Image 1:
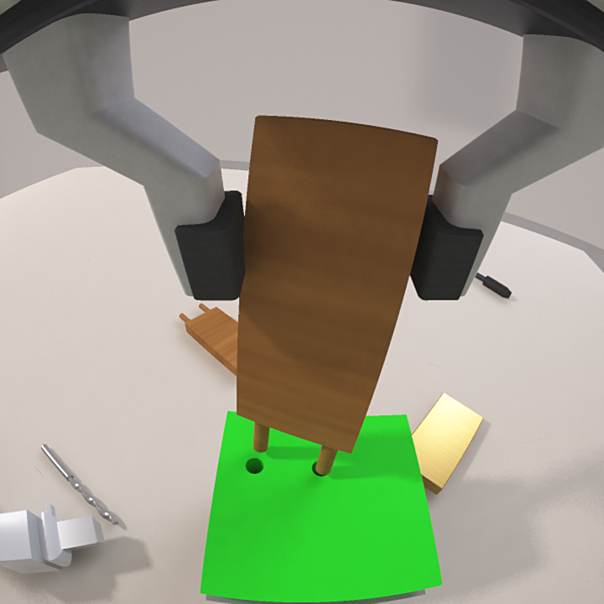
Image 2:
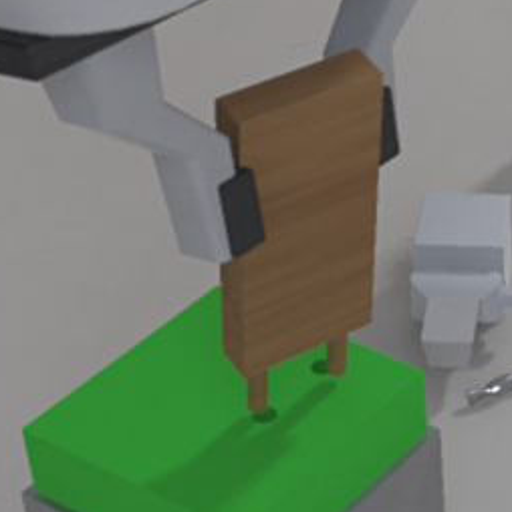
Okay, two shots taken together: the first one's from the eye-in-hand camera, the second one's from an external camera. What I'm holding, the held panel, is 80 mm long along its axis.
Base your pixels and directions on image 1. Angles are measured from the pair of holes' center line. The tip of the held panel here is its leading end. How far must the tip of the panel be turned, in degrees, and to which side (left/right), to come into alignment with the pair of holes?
4 degrees, right
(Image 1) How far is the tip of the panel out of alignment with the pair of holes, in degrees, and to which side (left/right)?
4 degrees, left
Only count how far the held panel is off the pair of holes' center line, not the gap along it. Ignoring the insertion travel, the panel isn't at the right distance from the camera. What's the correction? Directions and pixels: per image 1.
Bring it closer to the camera.
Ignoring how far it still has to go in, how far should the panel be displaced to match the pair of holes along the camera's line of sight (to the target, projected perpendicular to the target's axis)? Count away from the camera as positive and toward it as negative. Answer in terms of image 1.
-2 mm
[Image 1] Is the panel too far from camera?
Yes
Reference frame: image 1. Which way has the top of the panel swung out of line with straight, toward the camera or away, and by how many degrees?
Away from the camera, 10°
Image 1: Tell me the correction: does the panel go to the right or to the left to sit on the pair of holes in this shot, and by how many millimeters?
To the left, 1 millimeter
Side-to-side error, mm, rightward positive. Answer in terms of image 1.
1 mm
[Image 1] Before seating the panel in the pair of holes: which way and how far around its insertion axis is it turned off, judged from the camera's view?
clockwise 20°
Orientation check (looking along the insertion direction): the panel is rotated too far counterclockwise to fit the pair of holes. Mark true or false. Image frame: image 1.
False
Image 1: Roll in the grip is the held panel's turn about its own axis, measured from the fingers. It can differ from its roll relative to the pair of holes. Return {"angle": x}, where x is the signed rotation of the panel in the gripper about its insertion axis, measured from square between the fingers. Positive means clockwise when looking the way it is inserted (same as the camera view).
{"angle": 18}
